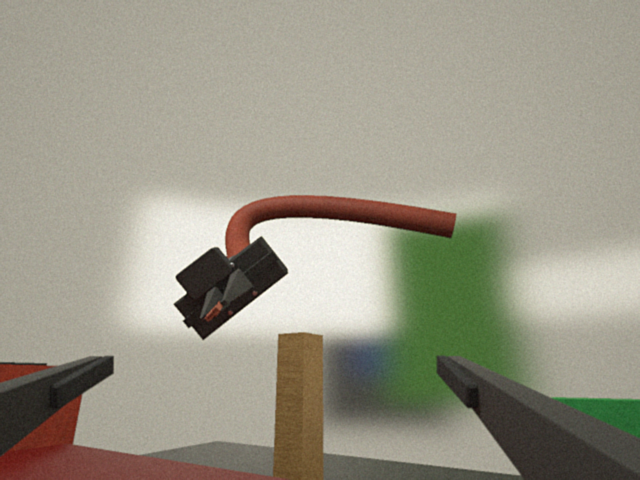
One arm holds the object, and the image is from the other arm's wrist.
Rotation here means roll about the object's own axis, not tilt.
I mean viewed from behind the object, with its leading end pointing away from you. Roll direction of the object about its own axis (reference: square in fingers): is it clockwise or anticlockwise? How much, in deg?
Clockwise, 9.1°
